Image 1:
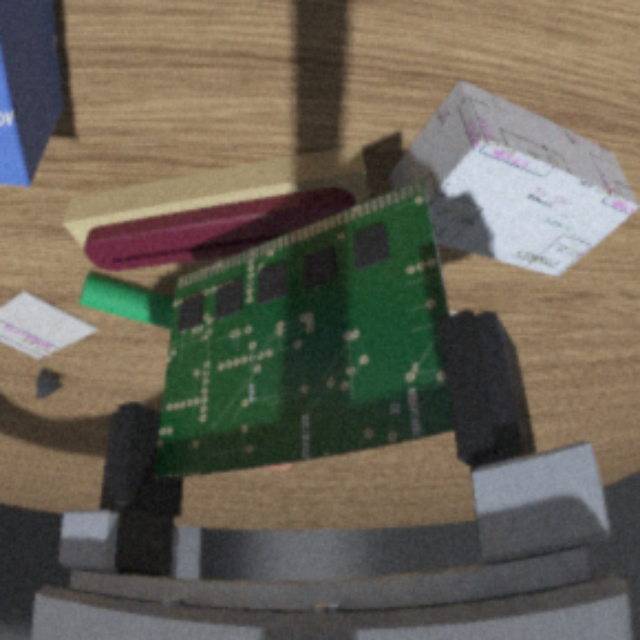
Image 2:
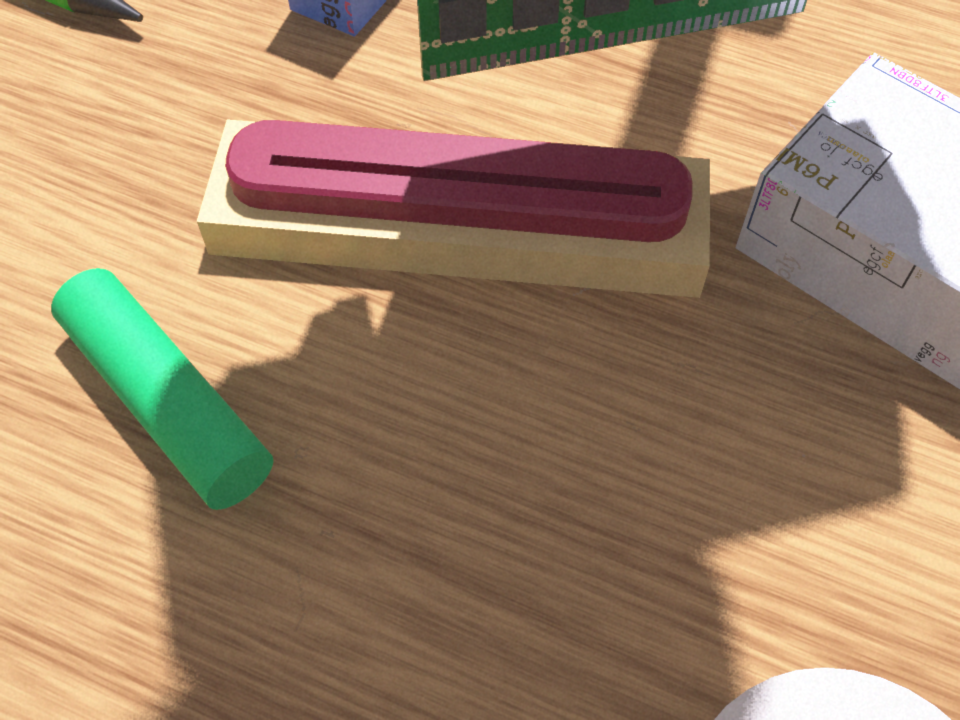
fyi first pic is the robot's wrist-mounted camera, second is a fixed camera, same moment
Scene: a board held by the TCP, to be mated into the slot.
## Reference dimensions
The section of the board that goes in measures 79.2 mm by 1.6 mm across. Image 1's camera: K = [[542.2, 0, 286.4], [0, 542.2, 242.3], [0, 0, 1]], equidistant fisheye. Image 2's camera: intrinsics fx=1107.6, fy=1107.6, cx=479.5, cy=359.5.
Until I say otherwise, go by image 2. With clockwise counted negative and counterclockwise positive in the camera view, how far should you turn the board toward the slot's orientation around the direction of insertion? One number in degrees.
-20°
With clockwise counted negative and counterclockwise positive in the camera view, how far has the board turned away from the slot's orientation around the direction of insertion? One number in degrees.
+20°
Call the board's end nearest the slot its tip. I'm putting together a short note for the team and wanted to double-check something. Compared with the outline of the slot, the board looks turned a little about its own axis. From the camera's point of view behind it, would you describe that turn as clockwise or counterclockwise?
Counterclockwise
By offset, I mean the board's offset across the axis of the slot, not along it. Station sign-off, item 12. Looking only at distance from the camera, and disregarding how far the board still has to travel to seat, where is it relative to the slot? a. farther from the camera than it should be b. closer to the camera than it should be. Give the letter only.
a
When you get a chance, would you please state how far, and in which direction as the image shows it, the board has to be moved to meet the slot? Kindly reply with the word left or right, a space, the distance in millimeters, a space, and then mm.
left 29 mm
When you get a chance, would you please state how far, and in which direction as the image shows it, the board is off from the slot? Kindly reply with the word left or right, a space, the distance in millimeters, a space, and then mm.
right 29 mm
